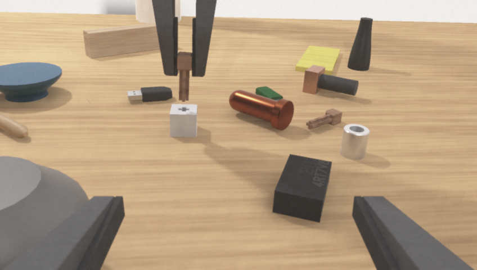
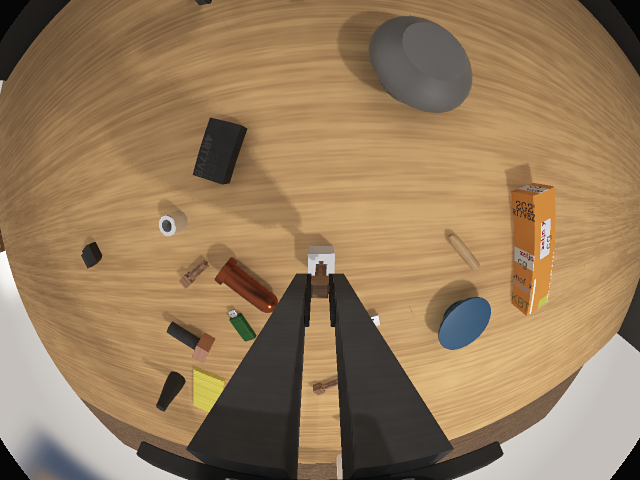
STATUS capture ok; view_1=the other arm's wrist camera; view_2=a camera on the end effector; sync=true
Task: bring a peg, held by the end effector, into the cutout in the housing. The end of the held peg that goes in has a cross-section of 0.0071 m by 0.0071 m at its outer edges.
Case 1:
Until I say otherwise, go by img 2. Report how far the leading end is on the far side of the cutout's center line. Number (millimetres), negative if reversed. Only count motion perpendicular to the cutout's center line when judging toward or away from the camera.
-4
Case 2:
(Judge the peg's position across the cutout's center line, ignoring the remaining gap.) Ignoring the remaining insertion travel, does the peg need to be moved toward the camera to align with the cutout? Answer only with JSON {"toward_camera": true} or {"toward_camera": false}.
{"toward_camera": false}
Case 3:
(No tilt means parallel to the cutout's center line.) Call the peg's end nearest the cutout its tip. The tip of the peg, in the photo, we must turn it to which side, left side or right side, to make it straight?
left
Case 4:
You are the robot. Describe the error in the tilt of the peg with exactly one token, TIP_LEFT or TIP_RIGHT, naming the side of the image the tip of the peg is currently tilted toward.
TIP_RIGHT
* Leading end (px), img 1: [183, 99]
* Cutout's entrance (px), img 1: [183, 109]
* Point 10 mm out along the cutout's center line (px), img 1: [183, 96]
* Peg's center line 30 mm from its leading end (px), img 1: [184, 60]
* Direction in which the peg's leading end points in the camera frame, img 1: [-0.08, 0.90, 0.44]
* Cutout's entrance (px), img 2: [321, 266]
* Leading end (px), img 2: [321, 266]
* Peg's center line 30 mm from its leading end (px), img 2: [320, 287]
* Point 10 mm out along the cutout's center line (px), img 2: [321, 272]
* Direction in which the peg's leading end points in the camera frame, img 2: [0.03, -0.29, 0.96]
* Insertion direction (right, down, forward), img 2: [-0.01, -0.29, 0.96]
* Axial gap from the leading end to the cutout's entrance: 9 mm
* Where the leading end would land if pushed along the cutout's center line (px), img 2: [321, 261]
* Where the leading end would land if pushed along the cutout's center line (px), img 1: [183, 111]
